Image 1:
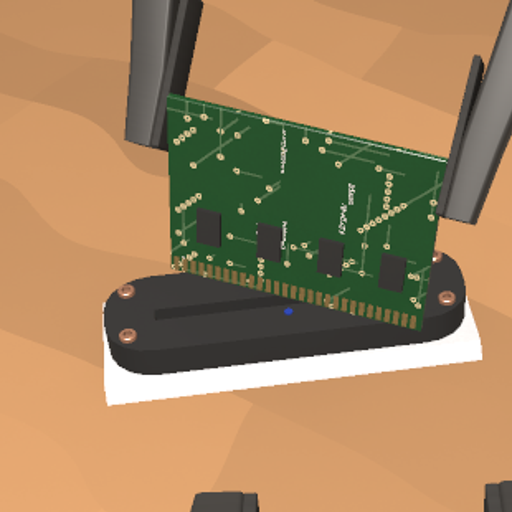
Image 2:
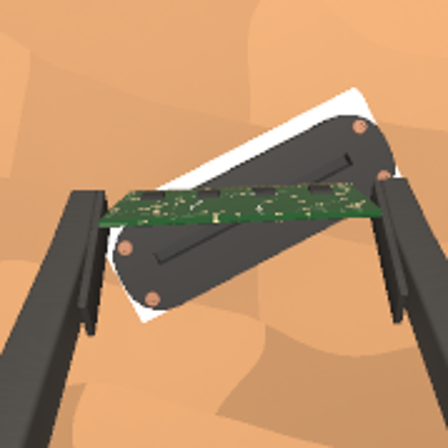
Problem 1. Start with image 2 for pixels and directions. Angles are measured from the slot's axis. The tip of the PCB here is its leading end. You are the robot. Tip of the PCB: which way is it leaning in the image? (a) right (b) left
a
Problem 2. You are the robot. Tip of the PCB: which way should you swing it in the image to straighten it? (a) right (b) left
b
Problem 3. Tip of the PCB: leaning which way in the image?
Right
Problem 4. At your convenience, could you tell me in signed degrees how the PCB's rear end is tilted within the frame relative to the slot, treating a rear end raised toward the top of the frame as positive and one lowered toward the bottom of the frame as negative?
-3°
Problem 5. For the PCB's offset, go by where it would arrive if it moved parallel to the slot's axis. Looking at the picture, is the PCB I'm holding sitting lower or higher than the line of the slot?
higher
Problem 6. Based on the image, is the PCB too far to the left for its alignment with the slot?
Yes
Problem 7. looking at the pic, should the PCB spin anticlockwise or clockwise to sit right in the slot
anticlockwise
